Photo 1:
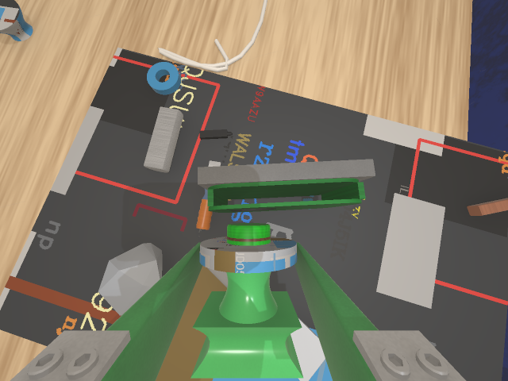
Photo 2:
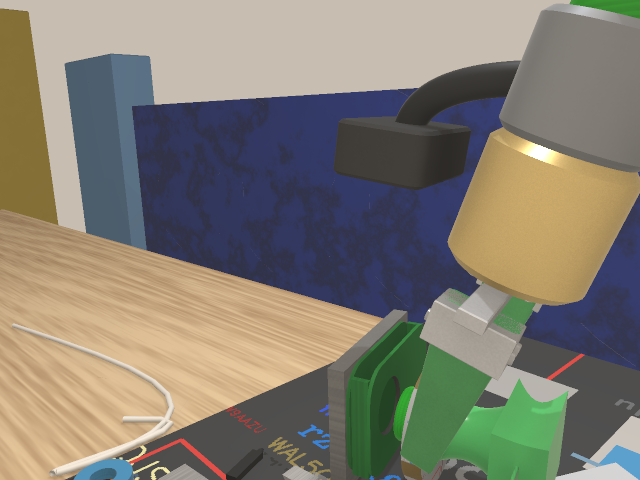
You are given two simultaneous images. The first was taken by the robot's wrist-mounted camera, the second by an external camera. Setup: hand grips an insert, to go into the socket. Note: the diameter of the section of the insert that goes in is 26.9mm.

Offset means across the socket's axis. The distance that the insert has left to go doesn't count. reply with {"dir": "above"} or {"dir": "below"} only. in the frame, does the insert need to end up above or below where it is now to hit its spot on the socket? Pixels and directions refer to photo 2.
{"dir": "above"}

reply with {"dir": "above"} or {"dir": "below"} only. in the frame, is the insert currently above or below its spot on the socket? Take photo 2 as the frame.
{"dir": "below"}

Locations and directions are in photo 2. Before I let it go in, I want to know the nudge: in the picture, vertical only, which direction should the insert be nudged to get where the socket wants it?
Up

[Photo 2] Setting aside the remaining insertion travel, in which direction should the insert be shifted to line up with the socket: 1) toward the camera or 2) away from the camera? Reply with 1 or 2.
2

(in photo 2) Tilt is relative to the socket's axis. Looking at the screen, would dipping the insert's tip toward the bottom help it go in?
Yes

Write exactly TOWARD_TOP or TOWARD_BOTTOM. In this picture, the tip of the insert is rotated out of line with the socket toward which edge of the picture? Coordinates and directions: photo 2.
TOWARD_TOP

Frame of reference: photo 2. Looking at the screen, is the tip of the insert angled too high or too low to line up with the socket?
Too high
